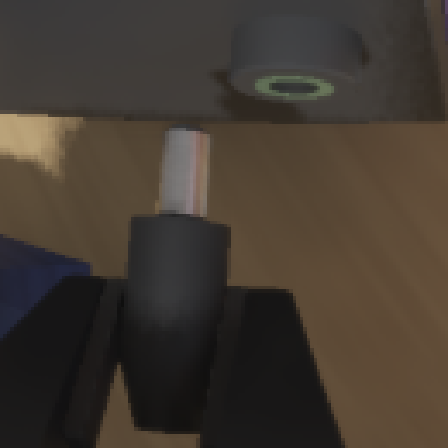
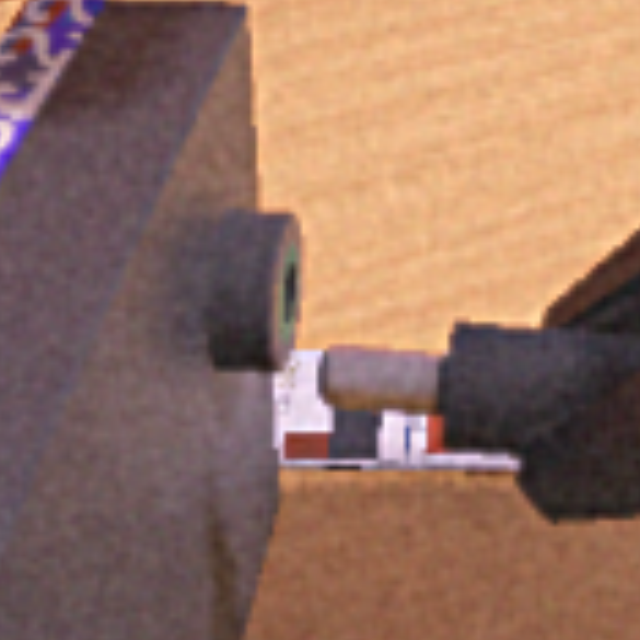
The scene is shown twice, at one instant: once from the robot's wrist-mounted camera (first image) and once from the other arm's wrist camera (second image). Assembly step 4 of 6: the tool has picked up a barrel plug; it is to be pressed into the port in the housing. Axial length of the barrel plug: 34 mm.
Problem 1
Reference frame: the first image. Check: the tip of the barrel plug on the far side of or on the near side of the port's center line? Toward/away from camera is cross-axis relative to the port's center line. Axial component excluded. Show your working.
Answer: The first image: tip at [188, 128], port at [294, 87]
The second image: tip at [321, 374], port at [289, 293]
Let g be the gap along the axis, d the offset away from the first image's camera, and s the offset to the right in the first image
s ≈ -11.6 mm
In the first image it looks 5.5 mm out along the axis: 0.96 g + 0.28 d + 0.02 s = 5.5
In the second image it looks 6.7 mm across the axis (down is positive): 0.93 d - 0.37 s = 6.7
Solving: g = 5.2 mm, d = 2.6 mm
Final answer: far side

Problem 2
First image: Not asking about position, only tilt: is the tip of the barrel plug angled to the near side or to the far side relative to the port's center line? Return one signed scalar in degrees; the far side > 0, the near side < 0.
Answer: 0
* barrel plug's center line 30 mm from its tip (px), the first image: [170, 392]
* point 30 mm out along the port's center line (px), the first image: [284, 354]
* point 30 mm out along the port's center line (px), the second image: [620, 320]
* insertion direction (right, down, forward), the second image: [-1.00, -0.09, 0.03]
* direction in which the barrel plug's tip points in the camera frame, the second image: [-0.99, -0.10, 0.04]
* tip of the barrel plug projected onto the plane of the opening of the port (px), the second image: [262, 370]
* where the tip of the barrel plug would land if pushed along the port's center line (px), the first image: [192, 85]

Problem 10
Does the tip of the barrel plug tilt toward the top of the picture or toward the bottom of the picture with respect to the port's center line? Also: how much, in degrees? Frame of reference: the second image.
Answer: 0°
